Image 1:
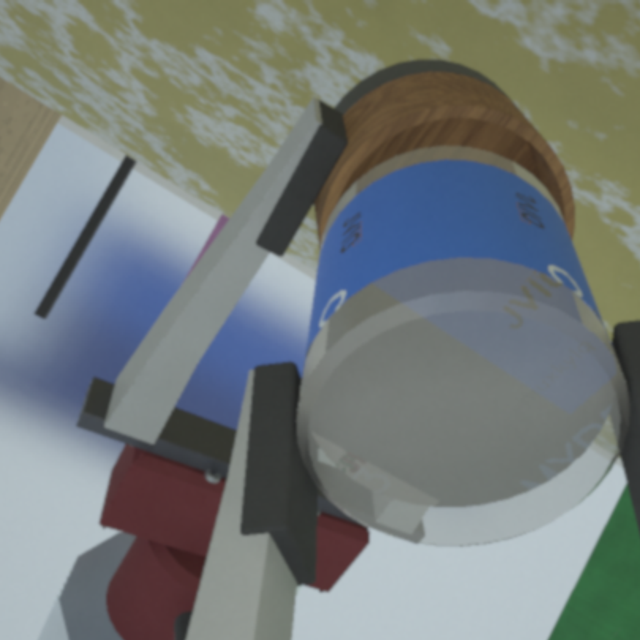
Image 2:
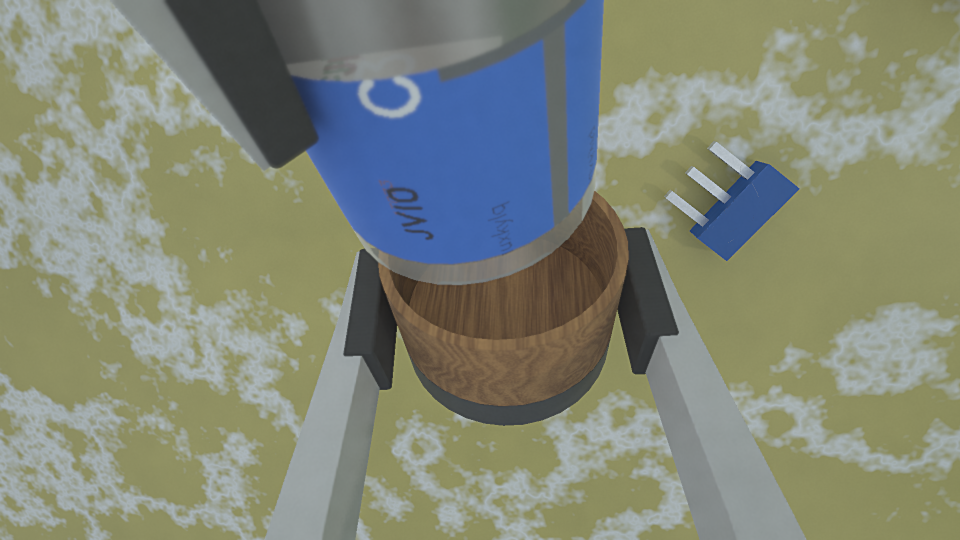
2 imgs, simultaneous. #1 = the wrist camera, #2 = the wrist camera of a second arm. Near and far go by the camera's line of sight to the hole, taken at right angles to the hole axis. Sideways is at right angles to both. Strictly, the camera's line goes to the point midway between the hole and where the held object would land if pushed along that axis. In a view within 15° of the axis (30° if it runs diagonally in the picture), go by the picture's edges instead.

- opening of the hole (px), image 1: (449, 240)
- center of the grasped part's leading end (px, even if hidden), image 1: (444, 265)
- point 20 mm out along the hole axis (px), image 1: (466, 278)
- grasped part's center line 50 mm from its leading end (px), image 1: (459, 407)
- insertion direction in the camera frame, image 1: [-0.15, -0.62, 0.77]
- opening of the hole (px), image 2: (500, 242)
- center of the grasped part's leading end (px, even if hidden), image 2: (470, 186)
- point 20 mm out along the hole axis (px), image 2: (496, 181)
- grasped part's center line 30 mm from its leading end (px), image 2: (440, 69)
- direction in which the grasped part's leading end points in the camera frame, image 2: [0.17, 0.55, 0.82]
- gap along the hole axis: 19 mm
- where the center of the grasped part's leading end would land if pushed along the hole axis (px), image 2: (477, 244)
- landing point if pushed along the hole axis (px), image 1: (429, 229)
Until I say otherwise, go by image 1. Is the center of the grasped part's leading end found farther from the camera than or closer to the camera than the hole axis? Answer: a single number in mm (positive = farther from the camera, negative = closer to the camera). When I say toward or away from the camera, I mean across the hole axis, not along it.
-5
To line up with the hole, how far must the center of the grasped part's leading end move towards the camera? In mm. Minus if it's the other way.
-5
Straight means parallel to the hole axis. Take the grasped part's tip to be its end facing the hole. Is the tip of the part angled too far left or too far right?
Too far right
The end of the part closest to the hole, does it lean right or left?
It leans right.
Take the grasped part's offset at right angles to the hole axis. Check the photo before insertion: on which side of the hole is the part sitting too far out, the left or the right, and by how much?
The left, 3 mm
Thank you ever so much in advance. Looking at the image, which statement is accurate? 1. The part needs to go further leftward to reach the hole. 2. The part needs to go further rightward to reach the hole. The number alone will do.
2
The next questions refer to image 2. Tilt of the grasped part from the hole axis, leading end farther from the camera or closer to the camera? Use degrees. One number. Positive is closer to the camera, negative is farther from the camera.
-5
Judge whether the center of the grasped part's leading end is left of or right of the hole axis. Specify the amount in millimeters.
left, 6 mm
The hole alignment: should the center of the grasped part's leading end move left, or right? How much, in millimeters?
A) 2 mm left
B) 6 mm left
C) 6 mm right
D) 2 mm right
C
